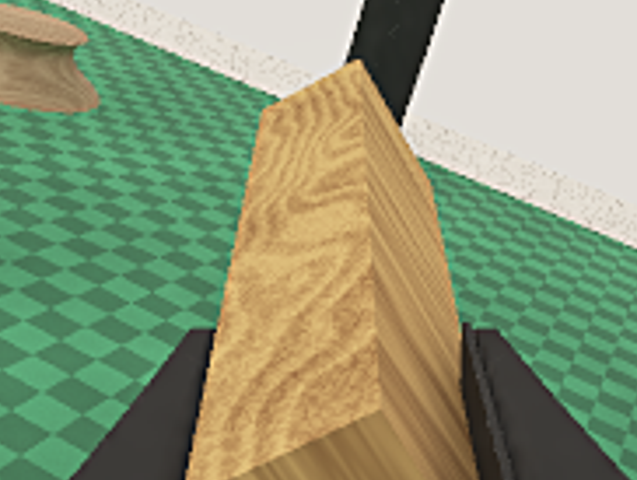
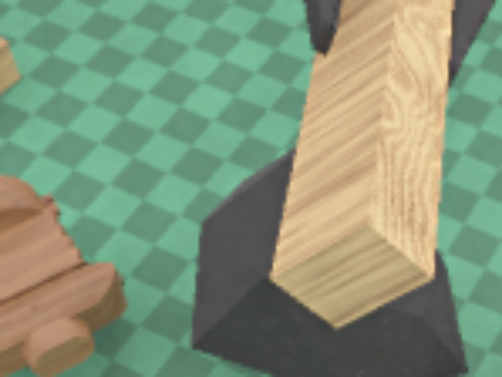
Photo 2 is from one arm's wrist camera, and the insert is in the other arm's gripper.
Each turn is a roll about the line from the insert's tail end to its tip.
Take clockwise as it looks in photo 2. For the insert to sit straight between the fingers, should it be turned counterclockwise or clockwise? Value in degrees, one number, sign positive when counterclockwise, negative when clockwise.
29

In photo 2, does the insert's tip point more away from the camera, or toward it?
toward

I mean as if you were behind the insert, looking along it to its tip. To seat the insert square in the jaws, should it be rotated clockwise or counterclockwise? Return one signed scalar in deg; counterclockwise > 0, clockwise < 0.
-29

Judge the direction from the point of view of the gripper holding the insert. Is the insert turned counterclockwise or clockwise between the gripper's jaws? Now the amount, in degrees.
counterclockwise, 29°

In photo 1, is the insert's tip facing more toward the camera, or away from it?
away

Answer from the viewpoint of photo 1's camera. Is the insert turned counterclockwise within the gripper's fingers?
yes
